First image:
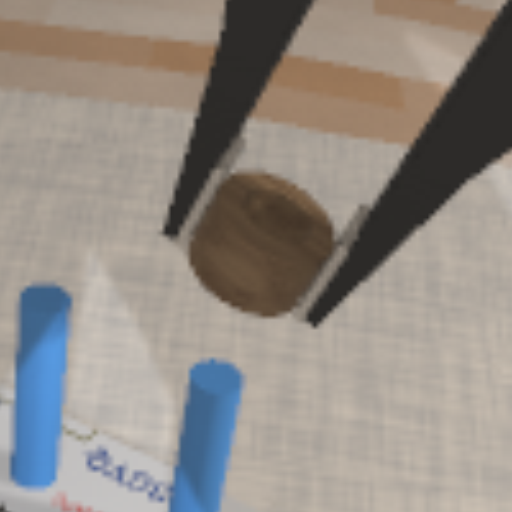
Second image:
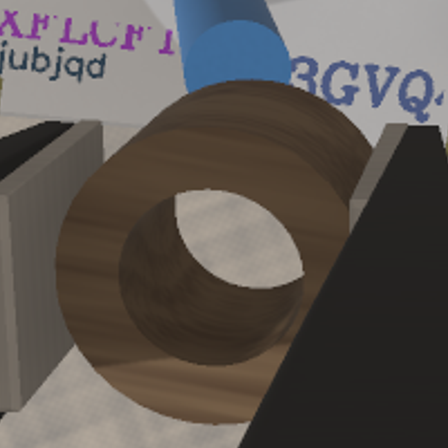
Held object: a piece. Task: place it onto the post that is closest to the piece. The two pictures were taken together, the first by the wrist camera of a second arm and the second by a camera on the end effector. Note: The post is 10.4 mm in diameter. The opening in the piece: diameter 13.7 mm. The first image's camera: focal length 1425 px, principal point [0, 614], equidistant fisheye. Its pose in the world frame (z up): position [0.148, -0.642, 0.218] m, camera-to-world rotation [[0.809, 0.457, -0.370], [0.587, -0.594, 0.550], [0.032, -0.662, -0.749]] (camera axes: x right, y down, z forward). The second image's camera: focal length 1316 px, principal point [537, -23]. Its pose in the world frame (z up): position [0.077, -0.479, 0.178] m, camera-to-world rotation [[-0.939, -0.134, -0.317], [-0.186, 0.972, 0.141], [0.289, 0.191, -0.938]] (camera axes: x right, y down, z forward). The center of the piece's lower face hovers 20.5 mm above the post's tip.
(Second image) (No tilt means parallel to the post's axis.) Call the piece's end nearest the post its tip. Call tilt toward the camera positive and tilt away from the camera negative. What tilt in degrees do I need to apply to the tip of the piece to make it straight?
+5.7°
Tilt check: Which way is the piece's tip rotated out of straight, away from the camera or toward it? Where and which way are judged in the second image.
The tip is rotated 5.7° away from the camera.
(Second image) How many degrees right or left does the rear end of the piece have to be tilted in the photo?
17.0° right.
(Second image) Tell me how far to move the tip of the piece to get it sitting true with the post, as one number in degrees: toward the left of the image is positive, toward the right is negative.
17.0°
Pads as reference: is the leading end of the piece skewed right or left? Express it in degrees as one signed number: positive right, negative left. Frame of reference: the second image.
0.0
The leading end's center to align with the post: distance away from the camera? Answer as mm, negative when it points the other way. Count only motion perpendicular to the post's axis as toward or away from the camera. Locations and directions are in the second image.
-6.5
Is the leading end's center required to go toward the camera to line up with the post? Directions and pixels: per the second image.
yes
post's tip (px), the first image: [216, 376]
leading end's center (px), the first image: [244, 270]
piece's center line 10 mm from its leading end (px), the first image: [267, 233]
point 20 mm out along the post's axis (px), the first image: [231, 290]
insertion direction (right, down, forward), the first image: [-0.03, 0.66, 0.75]
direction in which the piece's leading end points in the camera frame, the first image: [-0.29, 0.51, 0.81]
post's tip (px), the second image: [238, 71]
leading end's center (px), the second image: [256, 211]
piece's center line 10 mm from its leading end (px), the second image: [226, 255]
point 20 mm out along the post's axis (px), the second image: [256, 133]
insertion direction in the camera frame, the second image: [-0.29, -0.19, 0.94]
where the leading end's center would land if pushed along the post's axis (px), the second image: [237, 137]
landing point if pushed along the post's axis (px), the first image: [229, 357]
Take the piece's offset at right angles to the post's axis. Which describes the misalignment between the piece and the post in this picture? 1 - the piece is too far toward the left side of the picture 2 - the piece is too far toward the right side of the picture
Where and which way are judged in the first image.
2
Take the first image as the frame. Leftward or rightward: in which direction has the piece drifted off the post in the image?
Rightward
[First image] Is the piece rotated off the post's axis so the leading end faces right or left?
left
